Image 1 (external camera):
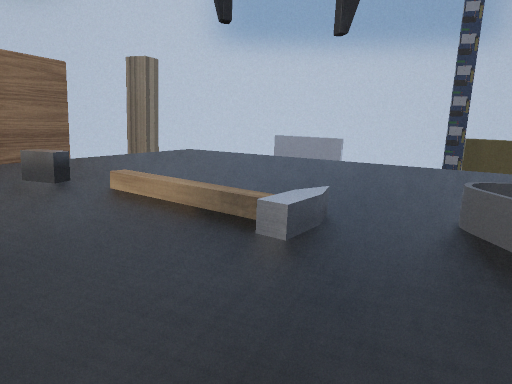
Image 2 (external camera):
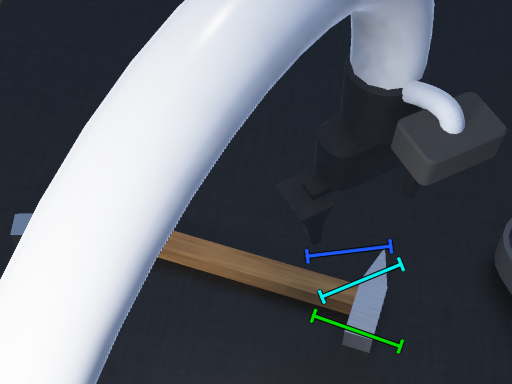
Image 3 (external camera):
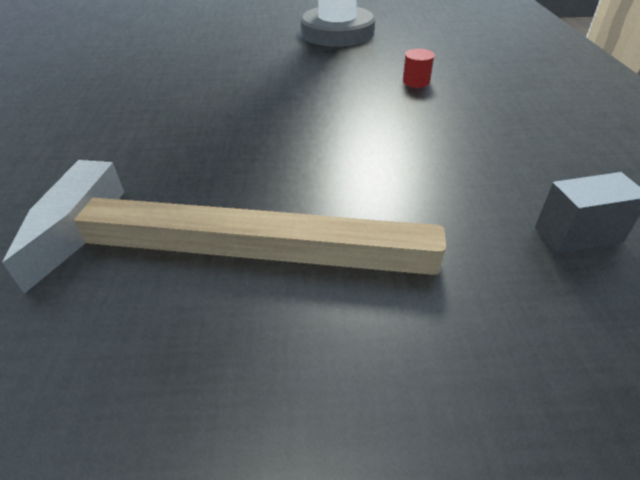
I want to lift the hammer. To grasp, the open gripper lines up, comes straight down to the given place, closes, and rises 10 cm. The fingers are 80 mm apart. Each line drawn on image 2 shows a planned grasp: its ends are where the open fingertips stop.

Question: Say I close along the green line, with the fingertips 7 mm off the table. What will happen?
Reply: It's held firmly, and lifts cleanly.
